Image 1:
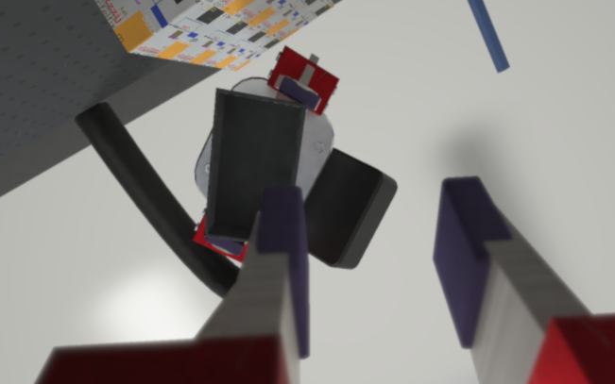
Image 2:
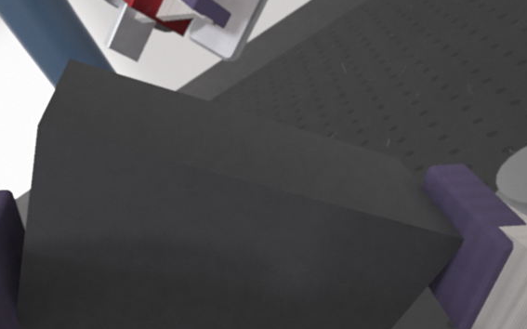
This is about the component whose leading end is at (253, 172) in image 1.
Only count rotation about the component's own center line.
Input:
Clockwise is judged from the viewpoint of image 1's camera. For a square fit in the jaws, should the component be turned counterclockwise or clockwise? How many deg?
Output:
clockwise, 20 degrees

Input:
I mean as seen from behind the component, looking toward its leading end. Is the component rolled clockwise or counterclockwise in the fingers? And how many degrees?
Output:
clockwise, 20 degrees
